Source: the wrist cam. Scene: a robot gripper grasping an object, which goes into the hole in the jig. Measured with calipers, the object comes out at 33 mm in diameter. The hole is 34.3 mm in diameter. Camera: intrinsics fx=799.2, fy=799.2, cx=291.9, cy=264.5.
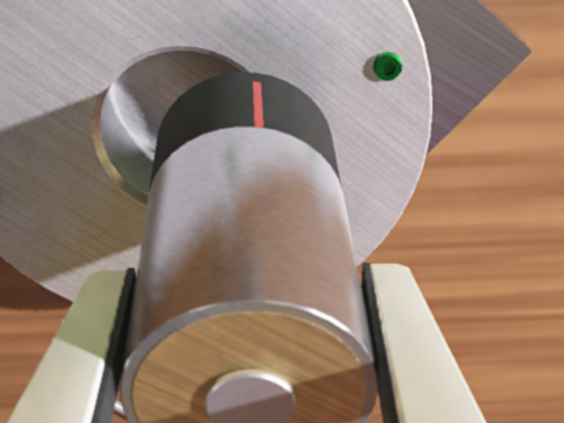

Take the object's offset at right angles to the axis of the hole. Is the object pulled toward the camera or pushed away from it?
pulled
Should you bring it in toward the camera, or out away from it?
Out away from it
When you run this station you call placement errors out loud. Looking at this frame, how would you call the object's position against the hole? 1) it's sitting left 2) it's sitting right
2
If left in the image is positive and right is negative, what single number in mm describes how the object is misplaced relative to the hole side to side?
-11.4 mm
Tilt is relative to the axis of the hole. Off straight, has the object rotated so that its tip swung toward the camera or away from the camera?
Toward the camera
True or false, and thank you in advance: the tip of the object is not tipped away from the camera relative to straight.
True
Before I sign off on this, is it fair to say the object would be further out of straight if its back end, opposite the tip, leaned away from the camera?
Yes
